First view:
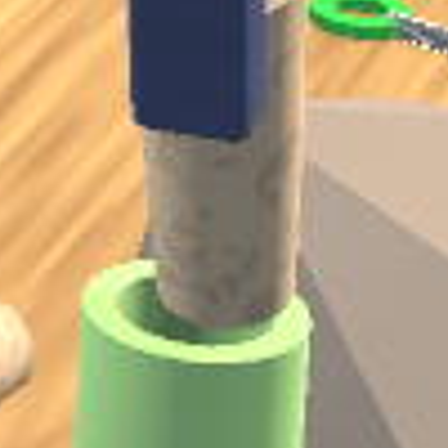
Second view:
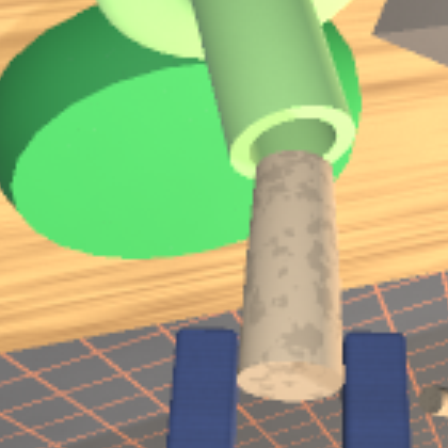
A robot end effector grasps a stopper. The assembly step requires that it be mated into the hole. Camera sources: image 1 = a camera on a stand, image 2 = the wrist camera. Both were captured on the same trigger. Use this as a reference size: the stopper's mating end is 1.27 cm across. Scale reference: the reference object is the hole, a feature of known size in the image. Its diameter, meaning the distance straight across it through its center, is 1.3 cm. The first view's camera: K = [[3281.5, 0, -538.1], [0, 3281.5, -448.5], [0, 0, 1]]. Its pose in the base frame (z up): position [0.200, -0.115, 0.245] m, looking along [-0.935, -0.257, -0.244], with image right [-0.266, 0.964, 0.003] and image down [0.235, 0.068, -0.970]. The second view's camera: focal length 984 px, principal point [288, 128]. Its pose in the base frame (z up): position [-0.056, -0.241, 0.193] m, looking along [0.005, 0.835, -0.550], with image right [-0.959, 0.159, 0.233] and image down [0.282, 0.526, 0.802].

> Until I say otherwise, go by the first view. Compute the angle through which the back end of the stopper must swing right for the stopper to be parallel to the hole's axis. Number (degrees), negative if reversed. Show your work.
Tip at [225, 283]
10 mm back along its center line: [223, 186]
If it were straight, that would be at [232, 171]
The difference has a component of 8.5 px left
At about 12.7 px/mm, that's 8.5 / 12.7 = 0.7 mm
Its back end leans asin(0.7 / 10) = 4° that way, so its tip points right
So: 4
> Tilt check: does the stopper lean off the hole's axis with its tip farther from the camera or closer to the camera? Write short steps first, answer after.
If it were straight, the stopper would be seen about 64° from end-on
It's seen about 50° from end-on
Its back end leans 64 - 50 = 14° closer to the camera, so its tip points farther from the camera
So: Farther
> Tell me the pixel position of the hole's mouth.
[195, 308]
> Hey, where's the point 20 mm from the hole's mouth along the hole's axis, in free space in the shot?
[210, 84]
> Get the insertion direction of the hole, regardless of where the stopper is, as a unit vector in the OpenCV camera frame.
[0.00, 0.97, 0.24]
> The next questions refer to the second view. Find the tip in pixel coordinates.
[294, 172]
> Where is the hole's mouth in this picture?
[293, 145]
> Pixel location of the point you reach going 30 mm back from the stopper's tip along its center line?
[290, 372]
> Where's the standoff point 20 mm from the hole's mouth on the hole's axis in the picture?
[328, 268]
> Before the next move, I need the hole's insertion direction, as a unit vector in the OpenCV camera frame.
[-0.23, -0.80, 0.55]
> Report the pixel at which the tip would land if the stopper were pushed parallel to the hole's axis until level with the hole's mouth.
[289, 154]
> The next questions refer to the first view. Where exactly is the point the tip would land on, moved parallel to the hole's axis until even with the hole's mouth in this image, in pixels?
[222, 317]
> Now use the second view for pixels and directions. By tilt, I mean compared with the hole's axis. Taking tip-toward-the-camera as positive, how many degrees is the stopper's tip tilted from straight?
-3 degrees
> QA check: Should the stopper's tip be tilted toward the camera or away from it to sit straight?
The tip should be tilted 3° toward the camera.
